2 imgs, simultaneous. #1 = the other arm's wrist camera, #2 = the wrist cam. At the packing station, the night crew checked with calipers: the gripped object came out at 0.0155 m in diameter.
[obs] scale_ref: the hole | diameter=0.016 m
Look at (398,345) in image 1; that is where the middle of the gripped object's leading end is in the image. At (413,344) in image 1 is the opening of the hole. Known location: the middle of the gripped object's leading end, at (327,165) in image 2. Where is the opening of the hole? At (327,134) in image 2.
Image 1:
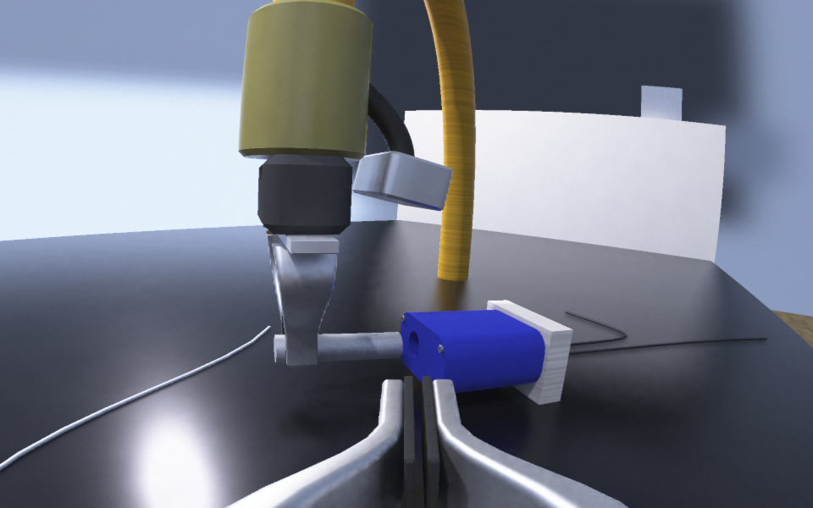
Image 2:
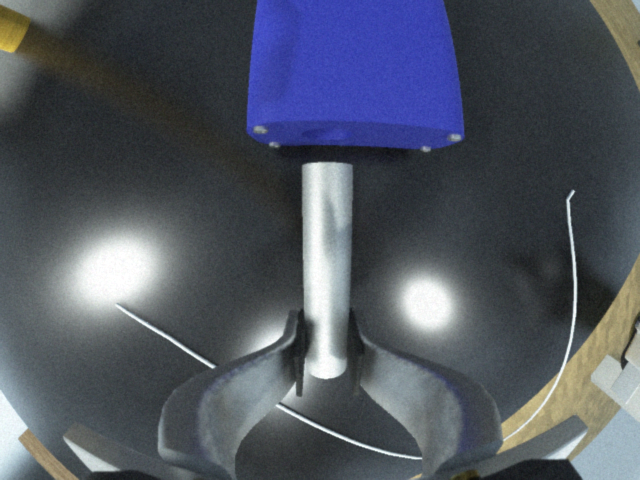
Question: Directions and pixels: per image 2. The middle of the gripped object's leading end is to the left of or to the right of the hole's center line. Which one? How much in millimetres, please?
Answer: 0 mm
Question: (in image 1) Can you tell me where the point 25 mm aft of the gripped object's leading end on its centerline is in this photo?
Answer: (357,346)
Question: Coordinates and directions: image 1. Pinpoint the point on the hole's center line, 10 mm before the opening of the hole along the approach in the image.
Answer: (398,345)
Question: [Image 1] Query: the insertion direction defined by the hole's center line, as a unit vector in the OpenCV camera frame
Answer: [0.93, 0.02, 0.36]
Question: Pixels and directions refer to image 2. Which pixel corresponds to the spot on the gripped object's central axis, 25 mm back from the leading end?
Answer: (327,244)
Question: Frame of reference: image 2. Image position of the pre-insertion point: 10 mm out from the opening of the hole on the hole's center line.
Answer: (327,165)
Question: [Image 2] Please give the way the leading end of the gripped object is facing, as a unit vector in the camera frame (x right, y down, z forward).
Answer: [0.00, -0.98, -0.18]
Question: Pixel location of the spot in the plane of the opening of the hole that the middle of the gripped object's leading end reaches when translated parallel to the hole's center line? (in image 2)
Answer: (327,134)
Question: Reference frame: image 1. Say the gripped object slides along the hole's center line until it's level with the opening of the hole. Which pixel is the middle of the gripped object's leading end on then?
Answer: (413,344)
